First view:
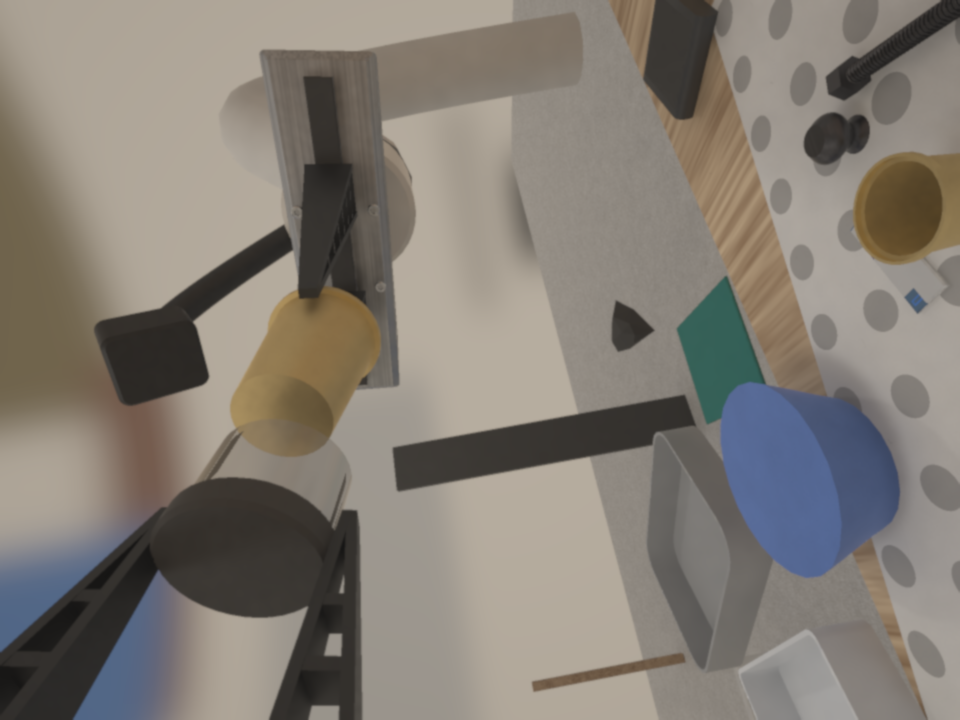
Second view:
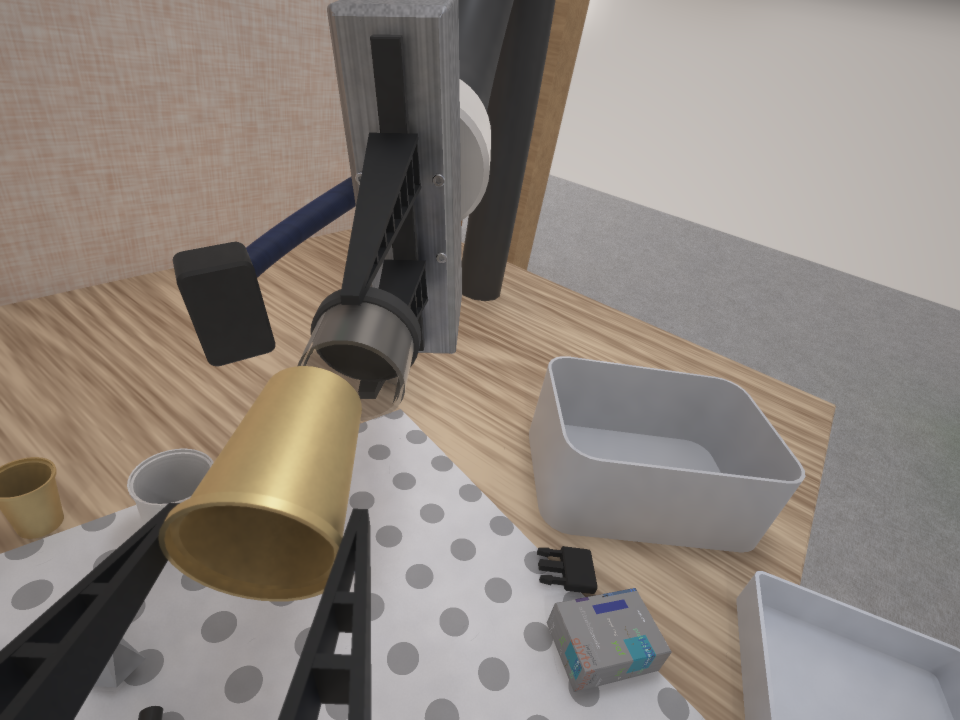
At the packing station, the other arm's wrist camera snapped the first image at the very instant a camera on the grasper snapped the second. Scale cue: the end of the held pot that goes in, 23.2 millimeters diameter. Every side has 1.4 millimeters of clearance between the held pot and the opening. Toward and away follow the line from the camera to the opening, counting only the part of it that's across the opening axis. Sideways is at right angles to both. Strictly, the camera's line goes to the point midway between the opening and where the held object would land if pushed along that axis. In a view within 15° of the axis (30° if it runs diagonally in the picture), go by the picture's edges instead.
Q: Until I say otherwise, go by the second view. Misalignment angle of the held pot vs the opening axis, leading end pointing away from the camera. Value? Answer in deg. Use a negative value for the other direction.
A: 1

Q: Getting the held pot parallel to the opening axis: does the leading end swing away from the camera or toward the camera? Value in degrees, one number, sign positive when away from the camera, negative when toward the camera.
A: -1
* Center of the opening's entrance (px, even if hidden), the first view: x=285, y=471
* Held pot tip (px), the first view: x=282, y=417
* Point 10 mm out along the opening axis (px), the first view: x=299, y=442
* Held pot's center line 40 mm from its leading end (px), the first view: x=325, y=338
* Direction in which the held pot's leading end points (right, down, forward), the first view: [0.01, 0.49, -0.87]
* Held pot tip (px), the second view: x=313, y=403
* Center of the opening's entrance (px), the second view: x=351, y=383
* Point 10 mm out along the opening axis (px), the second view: x=342, y=410
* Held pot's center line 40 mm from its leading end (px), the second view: x=255, y=554
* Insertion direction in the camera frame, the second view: [0.03, -0.63, 0.77]
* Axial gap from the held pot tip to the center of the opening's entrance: 11 mm
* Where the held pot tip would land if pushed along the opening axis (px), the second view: x=325, y=372
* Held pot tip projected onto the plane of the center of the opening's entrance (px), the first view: x=264, y=449
